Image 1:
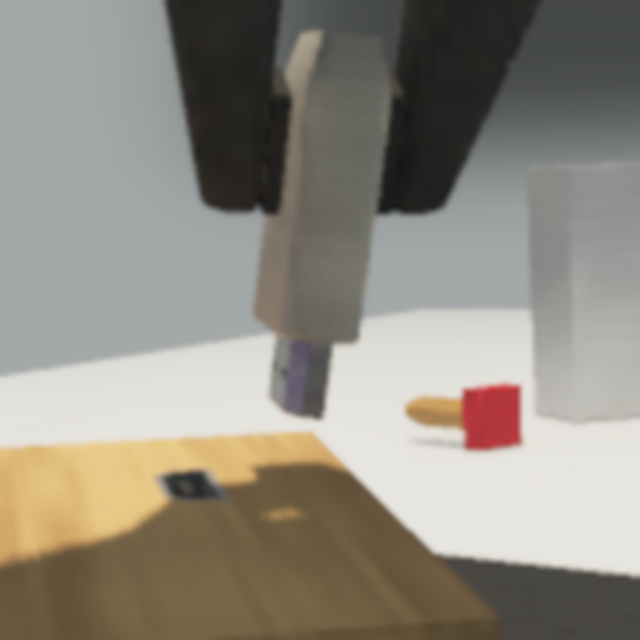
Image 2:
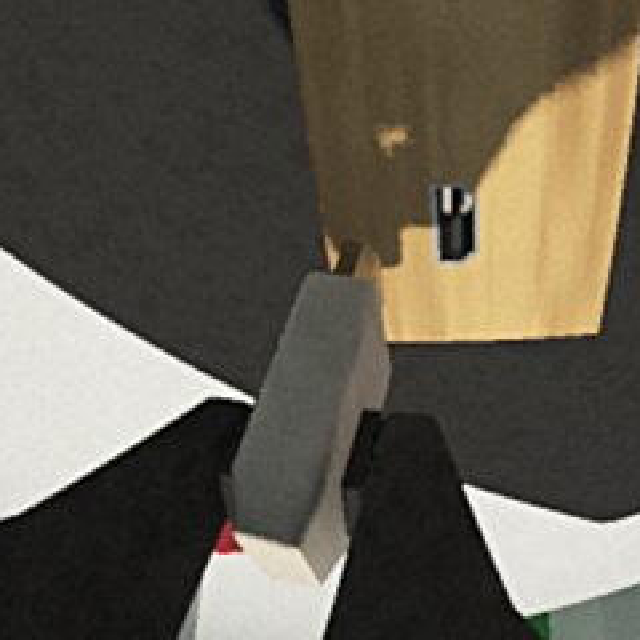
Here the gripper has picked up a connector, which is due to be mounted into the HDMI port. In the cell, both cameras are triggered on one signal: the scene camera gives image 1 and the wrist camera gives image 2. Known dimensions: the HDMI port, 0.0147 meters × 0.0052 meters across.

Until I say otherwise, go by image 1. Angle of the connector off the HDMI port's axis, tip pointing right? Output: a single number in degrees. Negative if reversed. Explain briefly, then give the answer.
Tip at (293, 408)
30 mm back along its center line: (326, 147)
If it were straight, that would be at (287, 146)
The difference has a component of 38.8 px right
At about 8.86 px/mm, that's 38.8 / 8.86 = 4.4 mm
Its rear end leans asin(4.4 / 30) = 8° that way, so its tip points left
=> -8
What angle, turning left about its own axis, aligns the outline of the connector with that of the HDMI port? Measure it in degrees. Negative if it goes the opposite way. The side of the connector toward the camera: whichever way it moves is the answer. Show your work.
Across its tip, its midline runs from (274, 406) to (312, 410)
Matched to the HDMI port, that would run from (274, 406) to (312, 410)
So it's rolled about 0°
=> 0
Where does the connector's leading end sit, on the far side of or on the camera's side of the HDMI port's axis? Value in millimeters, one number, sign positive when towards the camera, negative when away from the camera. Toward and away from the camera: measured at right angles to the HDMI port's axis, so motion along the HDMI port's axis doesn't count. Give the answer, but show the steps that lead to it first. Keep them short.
Image 1: tip at (293, 408), HDMI port at (188, 485)
Image 2: tip at (366, 275), HDMI port at (456, 226)
Let g be the gap along the axis, d the offset away from image 1's camera, and s the offset to the right in image 1
s ≈ 12.1 mm
In image 1 it looks 8.3 mm out along the axis: 0.98 g + 0.22 d - 0.01 s = 8.3
In image 2 it looks 6.9 mm out along the axis: 0.69 g + 0.72 d - 0.11 s = 6.9
Solving: g = 7.7 mm, d = 4.1 mm
=> -4.1
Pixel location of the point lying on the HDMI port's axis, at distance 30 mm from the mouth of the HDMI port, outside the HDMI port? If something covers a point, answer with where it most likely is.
(181, 219)
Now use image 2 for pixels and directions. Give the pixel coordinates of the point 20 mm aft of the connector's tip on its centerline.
(330, 393)
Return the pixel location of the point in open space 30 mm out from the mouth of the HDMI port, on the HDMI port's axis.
(461, 402)
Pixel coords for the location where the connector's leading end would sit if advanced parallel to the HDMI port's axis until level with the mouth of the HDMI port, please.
(370, 237)
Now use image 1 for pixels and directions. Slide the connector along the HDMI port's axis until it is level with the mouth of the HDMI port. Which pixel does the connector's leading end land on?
(294, 474)
